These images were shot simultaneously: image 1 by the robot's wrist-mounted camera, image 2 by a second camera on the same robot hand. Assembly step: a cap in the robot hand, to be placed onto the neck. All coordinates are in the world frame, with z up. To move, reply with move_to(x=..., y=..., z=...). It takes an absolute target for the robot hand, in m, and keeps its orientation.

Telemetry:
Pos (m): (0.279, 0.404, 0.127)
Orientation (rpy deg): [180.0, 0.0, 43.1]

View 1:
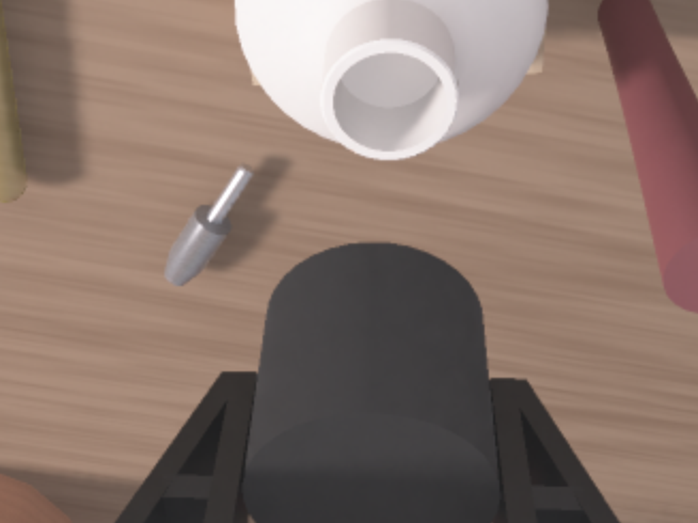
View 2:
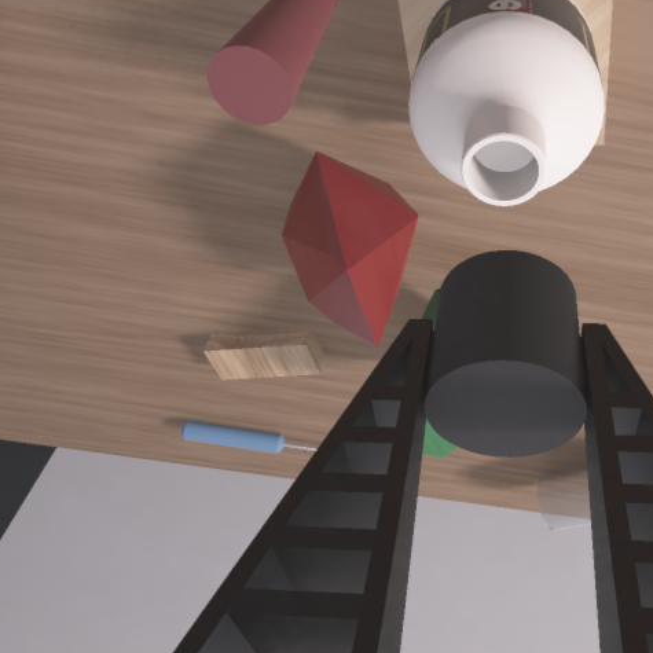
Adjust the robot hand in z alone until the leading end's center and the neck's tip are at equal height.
move_to(x=0.279, y=0.404, z=0.085)
